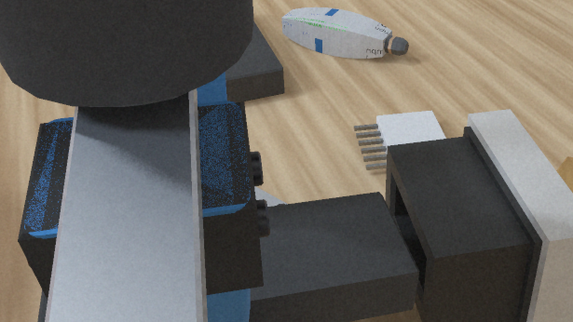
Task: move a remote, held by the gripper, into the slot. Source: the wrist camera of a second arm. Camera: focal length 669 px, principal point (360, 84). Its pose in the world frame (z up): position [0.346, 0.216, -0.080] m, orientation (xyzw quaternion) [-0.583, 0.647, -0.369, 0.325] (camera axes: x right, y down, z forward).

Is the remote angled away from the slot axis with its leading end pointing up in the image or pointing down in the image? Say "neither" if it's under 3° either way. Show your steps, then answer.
Leading end at (397, 247)
50 mm back along its center line: (203, 278)
If it were straight, that would be at (203, 276)
The difference has a component of 1.5 px down in the image
At about 4.21 px/mm, that's 1.5 / 4.21 = 0.4 mm
Its rear end leans asin(0.4 / 50) = 0° that way
Final answer: neither
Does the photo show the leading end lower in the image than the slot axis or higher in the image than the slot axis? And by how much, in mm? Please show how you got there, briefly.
Leading end at (397, 247), slot at (406, 235)
Gap along the axis ≈ 4.4 mm
Pushed straight in, it lands at (413, 244)
Its miss has a component of 10.4 px down in the image
Scale that way ≈ 3.81 px/mm
Offset = 10.4 / 3.81 = 2.7 mm
Final answer: Lower, 2.7 mm
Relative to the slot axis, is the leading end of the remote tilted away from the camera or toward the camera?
Away
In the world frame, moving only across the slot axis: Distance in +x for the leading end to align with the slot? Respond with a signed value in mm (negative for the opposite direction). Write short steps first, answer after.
Move down in the image ≈ -2.7 mm, along [-0.71, -0.08, -0.70]
Move away from the camera ≈ 7.1 mm, along [0.70, 0.07, -0.71]
x: -2.7 × -0.71 + 7.1 × 0.7 = 6.9 mm
Final answer: +6.9
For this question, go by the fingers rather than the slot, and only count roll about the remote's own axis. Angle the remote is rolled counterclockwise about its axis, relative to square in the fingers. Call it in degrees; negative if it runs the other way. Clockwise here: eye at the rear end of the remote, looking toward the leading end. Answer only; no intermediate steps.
+12
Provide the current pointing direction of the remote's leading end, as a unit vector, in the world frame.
[0.18, -0.98, -0.06]
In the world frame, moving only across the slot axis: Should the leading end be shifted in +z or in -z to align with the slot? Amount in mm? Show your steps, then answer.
Move down in the image ≈ -2.7 mm, along [-0.71, -0.08, -0.70]
Move away from the camera ≈ 7.1 mm, along [0.70, 0.07, -0.71]
z: -2.7 × -0.7 + 7.1 × -0.71 = -3.2 mm
Final answer: -z, 3.2 mm
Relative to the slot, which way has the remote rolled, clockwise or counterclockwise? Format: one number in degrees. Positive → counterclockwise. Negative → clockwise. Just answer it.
0
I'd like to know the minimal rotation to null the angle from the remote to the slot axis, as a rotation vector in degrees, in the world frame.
[-4, 0, -4]
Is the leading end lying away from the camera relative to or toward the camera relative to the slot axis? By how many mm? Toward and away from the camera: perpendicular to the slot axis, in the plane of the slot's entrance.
Toward, 7.1 mm
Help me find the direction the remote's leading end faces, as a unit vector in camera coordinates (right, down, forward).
[0.96, -0.08, 0.28]
